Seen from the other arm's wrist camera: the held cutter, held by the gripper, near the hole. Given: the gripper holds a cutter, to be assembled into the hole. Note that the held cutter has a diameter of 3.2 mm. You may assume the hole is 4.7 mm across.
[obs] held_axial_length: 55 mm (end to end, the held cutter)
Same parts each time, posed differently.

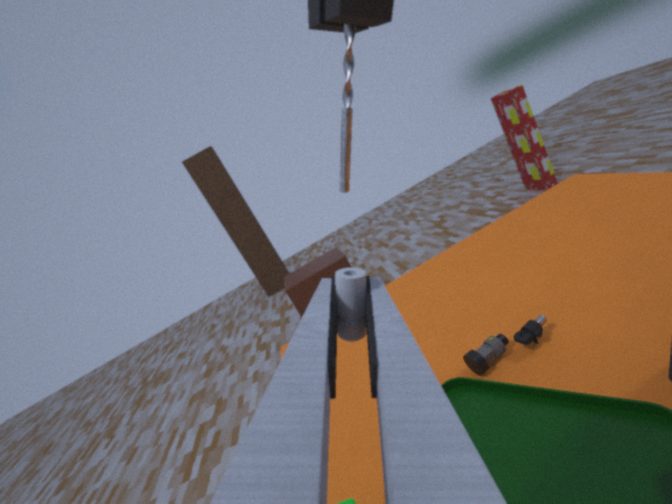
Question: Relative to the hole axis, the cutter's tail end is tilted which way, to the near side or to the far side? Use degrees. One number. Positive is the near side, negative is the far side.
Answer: 6

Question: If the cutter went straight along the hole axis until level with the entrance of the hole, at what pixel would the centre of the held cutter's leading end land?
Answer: (346, 271)

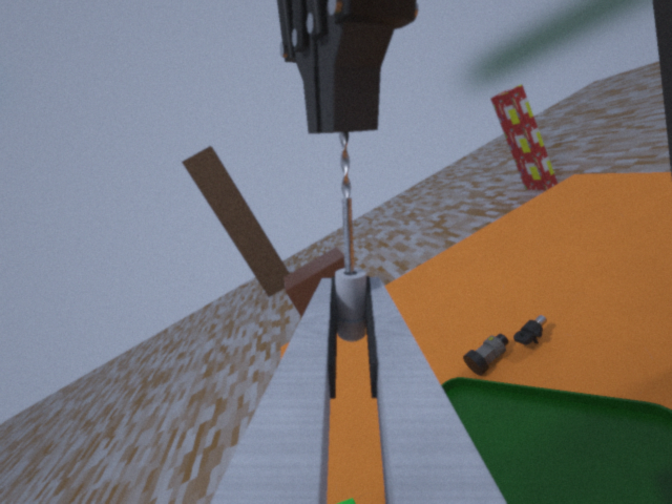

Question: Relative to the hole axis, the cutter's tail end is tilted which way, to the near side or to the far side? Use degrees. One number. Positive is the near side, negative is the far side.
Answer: -7

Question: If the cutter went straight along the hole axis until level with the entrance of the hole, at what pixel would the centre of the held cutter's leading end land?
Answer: (349, 272)

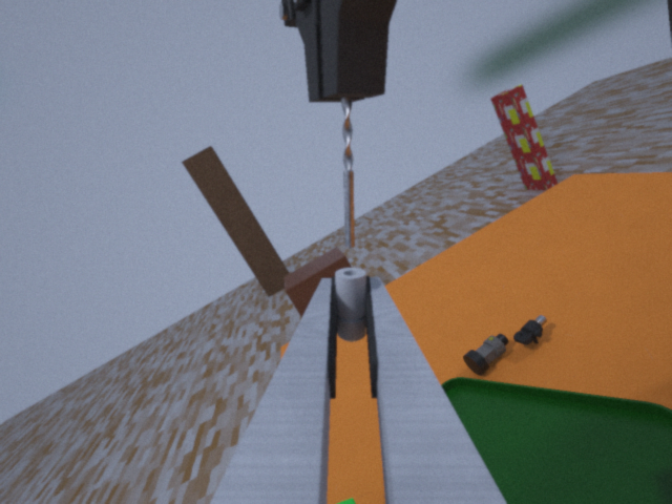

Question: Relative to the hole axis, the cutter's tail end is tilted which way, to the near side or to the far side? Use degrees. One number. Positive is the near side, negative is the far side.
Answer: 0

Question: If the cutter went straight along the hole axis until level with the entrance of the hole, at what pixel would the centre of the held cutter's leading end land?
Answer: (350, 272)

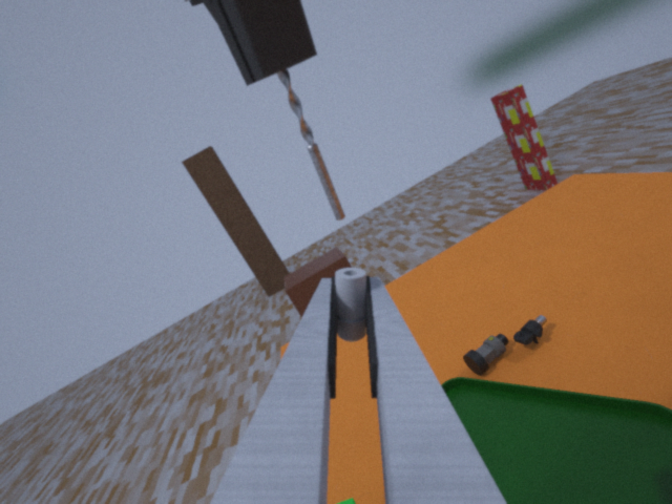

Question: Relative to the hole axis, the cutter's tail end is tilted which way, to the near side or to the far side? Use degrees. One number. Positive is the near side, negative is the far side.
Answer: 12

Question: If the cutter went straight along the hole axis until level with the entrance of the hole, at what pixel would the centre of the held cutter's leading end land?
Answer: (342, 273)

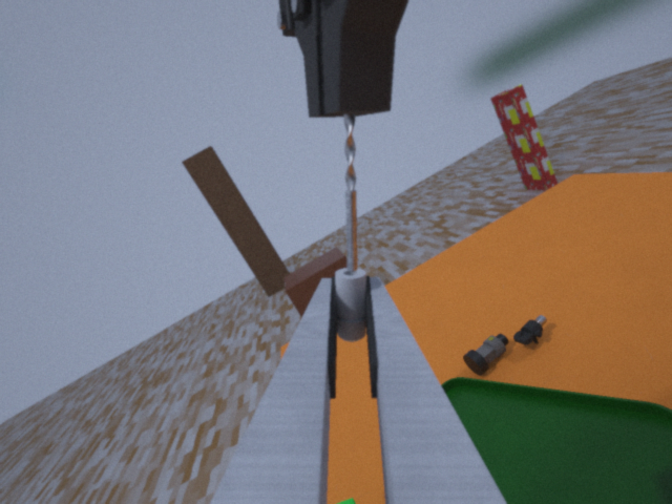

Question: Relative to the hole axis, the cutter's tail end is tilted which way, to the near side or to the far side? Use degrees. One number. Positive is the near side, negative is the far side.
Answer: 0

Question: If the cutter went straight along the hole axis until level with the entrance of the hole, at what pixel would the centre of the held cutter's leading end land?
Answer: (352, 283)

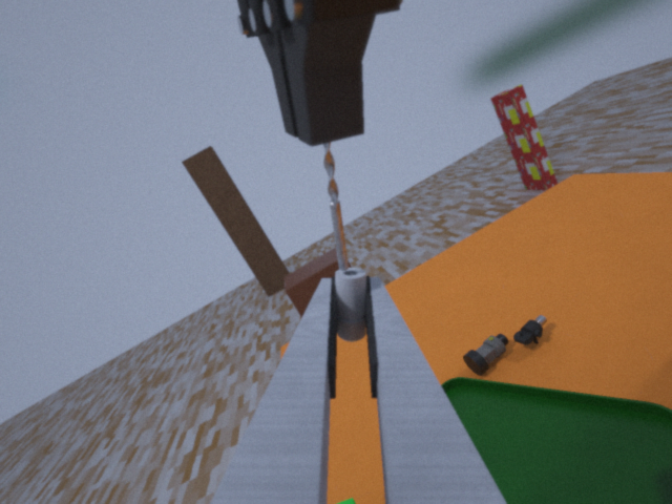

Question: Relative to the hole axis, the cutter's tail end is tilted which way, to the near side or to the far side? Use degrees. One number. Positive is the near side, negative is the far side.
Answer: 14

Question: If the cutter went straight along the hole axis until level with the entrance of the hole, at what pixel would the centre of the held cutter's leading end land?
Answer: (344, 272)

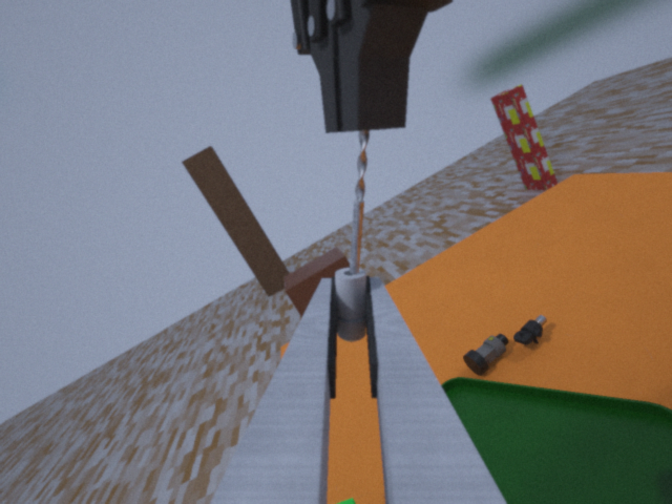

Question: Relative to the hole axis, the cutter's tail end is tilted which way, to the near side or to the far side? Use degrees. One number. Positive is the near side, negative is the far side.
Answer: 5

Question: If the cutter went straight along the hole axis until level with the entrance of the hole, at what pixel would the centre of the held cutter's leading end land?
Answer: (354, 273)

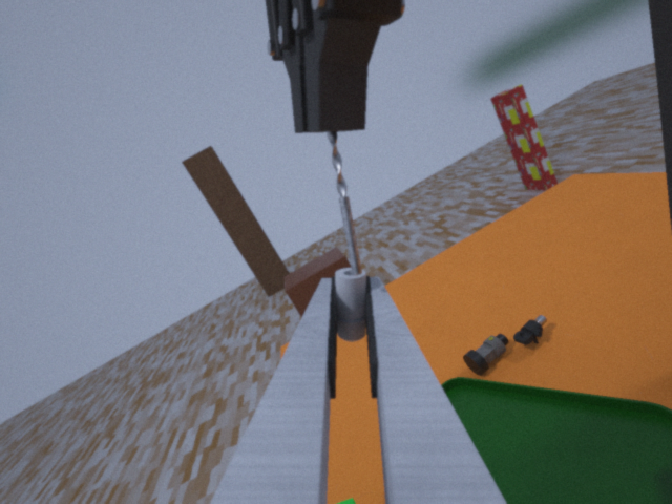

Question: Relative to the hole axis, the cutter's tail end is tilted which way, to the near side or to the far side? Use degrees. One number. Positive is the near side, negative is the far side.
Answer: -12

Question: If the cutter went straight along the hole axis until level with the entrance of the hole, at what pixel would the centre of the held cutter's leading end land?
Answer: (357, 280)
